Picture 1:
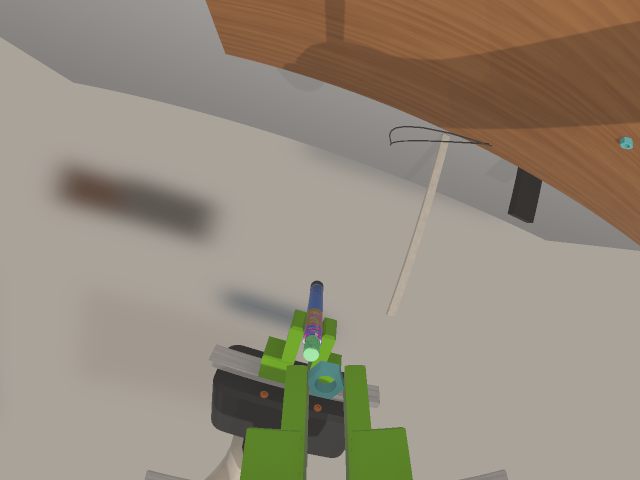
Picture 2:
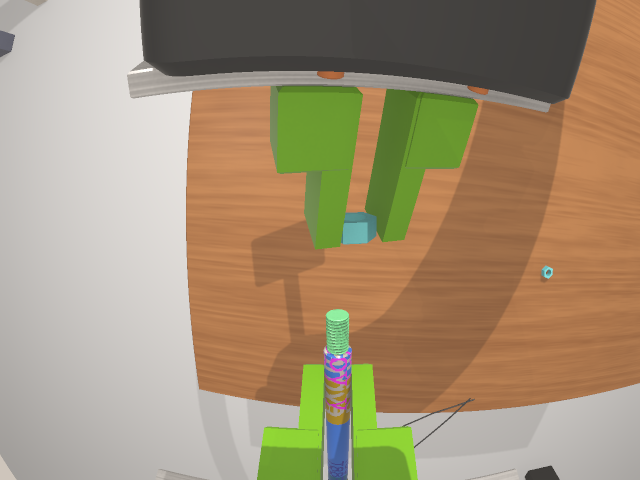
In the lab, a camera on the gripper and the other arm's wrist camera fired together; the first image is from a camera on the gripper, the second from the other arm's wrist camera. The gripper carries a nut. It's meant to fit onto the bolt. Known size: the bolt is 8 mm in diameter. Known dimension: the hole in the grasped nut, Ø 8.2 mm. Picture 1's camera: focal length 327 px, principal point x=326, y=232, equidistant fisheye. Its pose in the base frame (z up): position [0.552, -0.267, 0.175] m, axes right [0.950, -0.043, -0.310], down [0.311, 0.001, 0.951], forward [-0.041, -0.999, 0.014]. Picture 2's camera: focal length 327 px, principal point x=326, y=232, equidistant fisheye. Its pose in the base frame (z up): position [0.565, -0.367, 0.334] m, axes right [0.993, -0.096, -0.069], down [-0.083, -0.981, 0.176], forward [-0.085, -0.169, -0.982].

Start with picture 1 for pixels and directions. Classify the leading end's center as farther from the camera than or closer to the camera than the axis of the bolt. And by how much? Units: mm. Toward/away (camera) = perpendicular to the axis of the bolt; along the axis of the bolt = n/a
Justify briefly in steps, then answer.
Picture 1: leading end at x=326, y=375, bolt at x=311, y=354
Picture 2: leading end at x=354, y=237, bolt at x=337, y=314
Let g be the gap along the axis, d the offset away from picture 1's camera, and s the offset to the right in picture 1
s ≈ 6.8 mm
In picture 1 it looks 7.8 mm out along the axis: 0.48 g + 0.88 d - 0.04 s = 7.8
In picture 2 it looks 24.5 mm out along the axis: 0.86 g - 0.49 d + 0.12 s = 24.5
Solving: g = 25.0 mm, d = -4.5 mm
=> Closer, 4.5 mm
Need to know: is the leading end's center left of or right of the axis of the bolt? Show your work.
Leading end at x=326, y=375, bolt at x=311, y=354
Gap along the axis ≈ 24.9 mm
Pushed straight on, it lands at x=325, y=347
Its miss has a component of 14.5 px right
Scale that way ≈ 2.13 px/mm
Offset = 14.5 / 2.13 = 6.8 mm
=> Right
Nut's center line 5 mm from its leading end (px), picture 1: x=325, y=382
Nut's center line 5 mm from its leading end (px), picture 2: x=353, y=222
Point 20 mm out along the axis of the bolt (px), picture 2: x=336, y=258
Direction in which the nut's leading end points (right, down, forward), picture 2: [0.05, 0.95, 0.30]
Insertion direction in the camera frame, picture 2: [0.02, 0.96, 0.28]
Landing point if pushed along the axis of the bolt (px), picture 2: x=353, y=305
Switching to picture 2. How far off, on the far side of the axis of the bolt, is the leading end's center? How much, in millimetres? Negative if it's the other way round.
6.1
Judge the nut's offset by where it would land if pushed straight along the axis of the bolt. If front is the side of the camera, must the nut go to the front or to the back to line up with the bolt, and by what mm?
To the front, 6.1 mm.
